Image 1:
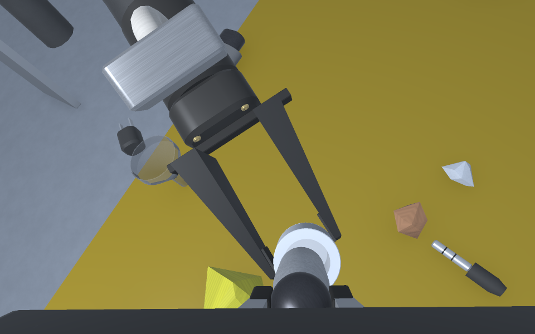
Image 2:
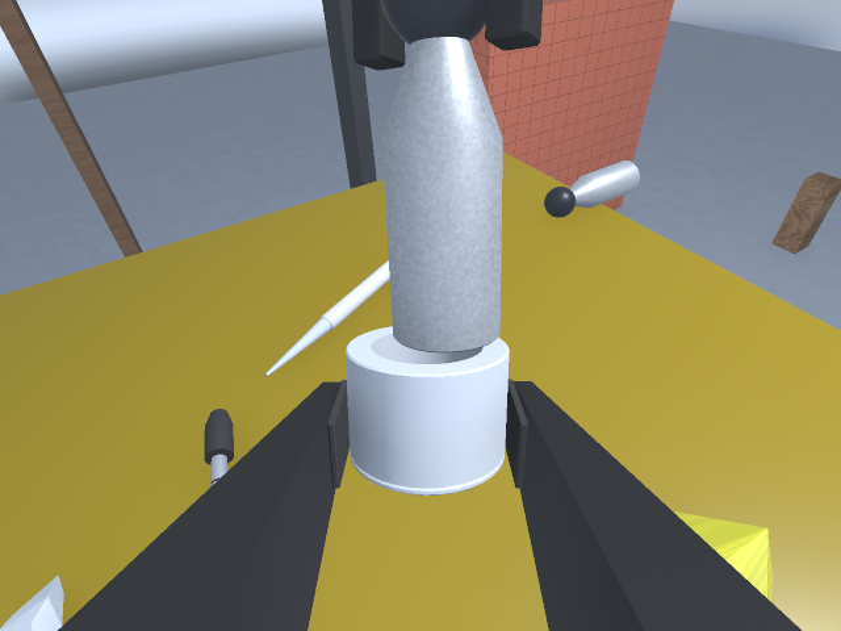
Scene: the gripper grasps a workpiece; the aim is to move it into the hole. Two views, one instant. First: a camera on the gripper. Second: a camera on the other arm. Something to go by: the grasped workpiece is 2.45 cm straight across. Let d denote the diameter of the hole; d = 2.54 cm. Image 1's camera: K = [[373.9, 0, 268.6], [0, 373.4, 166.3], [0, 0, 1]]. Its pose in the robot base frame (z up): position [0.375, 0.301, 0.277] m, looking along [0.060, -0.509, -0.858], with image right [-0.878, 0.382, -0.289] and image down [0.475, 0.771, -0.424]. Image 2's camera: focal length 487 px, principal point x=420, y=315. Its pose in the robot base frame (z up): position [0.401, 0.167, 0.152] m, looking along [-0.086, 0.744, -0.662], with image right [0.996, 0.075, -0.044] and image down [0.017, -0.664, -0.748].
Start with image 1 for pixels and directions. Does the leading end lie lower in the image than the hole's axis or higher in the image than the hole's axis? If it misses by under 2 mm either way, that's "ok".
Lower
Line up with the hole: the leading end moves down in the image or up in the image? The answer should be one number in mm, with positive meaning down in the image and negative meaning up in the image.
-3.6
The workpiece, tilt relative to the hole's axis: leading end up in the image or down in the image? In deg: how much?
4° down
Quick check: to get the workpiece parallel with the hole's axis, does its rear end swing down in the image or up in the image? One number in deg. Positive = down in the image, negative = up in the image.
4
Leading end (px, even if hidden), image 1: x=301, y=269
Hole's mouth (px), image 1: x=306, y=262
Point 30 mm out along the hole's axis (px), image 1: x=308, y=276
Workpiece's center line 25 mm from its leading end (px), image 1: x=301, y=279
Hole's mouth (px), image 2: x=427, y=345
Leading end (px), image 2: x=446, y=333
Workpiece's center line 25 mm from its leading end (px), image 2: x=443, y=223
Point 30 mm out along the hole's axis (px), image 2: x=426, y=210
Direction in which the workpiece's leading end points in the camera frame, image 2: [0.04, 0.95, 0.31]
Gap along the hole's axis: 2.4 mm
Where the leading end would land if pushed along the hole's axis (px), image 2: x=446, y=343
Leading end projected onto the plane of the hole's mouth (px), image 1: x=301, y=268
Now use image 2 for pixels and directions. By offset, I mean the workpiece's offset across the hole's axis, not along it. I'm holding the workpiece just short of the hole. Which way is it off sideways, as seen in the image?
Right.
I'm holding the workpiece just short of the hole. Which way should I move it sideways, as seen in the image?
Left.
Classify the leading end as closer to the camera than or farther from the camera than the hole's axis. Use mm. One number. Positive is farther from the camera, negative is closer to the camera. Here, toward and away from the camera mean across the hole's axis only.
1.6
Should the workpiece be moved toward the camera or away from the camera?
toward the camera
